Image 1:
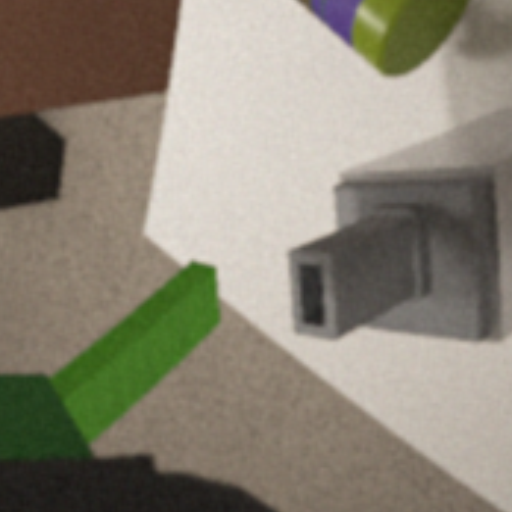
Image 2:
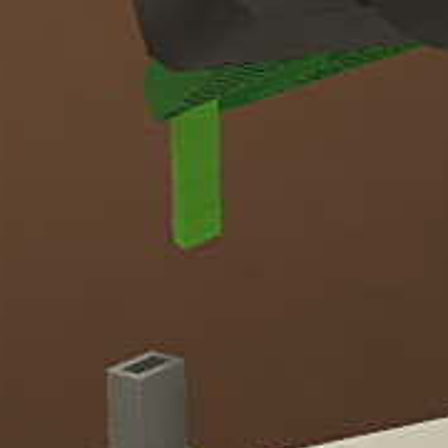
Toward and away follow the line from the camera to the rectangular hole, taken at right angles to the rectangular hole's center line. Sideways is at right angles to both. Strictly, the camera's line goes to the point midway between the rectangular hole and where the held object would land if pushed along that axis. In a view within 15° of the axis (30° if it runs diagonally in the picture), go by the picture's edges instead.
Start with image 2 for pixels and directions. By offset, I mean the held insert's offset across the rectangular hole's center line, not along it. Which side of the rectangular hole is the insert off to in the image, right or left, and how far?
Right, 19 mm
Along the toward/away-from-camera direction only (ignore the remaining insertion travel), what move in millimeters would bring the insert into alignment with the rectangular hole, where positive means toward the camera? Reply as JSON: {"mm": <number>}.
{"mm": 5}
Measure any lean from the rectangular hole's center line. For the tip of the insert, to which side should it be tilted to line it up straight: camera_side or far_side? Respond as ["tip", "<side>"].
["tip", "camera_side"]
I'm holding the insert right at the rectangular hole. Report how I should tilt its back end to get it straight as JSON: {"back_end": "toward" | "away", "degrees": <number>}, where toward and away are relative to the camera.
{"back_end": "away", "degrees": 19.9}
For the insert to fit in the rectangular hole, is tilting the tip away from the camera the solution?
No
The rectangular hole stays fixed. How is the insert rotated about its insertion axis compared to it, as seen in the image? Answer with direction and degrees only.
clockwise 14.8 degrees
